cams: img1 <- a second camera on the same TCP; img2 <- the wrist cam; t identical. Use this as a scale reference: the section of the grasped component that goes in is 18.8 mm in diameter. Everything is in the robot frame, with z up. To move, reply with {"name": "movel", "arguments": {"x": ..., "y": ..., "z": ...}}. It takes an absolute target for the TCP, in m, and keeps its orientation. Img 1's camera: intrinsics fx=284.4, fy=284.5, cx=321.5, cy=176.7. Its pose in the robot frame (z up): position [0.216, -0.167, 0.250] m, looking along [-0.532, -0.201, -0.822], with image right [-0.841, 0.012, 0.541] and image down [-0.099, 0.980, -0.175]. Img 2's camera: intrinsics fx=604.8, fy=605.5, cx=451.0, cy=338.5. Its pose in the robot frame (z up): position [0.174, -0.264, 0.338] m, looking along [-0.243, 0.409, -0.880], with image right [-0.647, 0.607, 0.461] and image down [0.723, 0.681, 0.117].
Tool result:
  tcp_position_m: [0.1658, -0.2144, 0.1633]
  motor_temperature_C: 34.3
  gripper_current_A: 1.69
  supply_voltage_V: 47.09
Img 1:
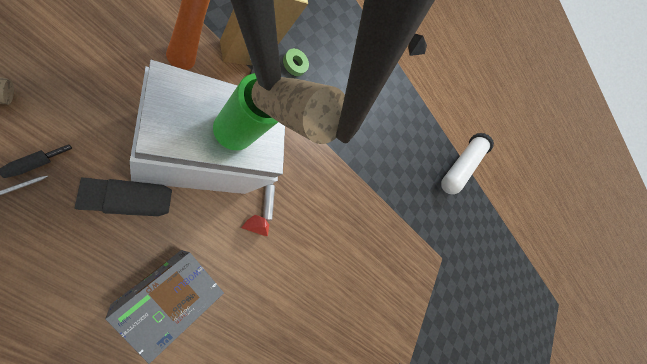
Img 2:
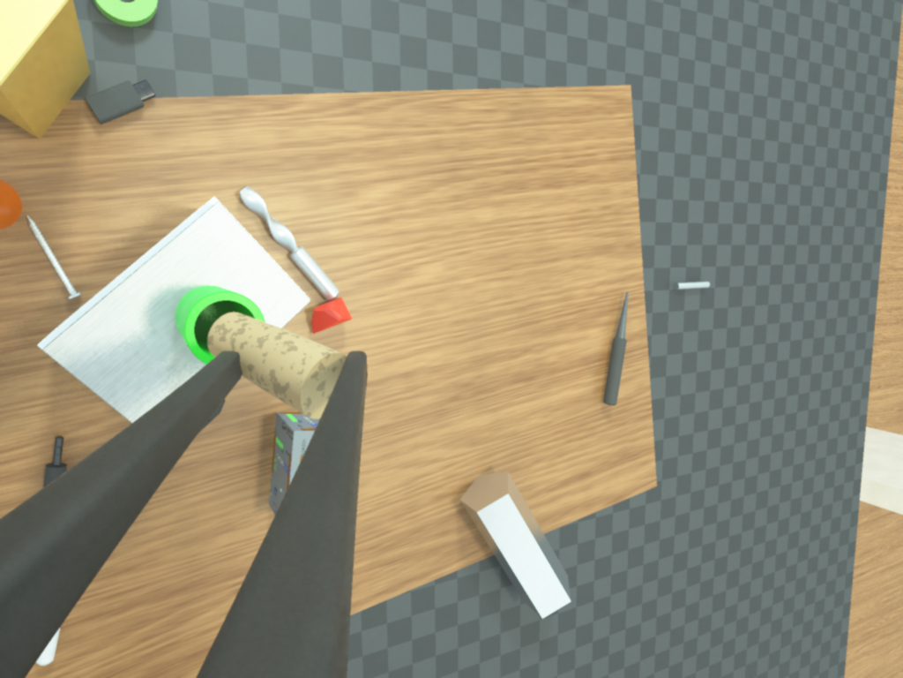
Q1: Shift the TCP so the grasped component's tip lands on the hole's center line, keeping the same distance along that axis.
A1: {"name": "movel", "arguments": {"x": 0.1650, "y": -0.2152, "z": 0.1633}}
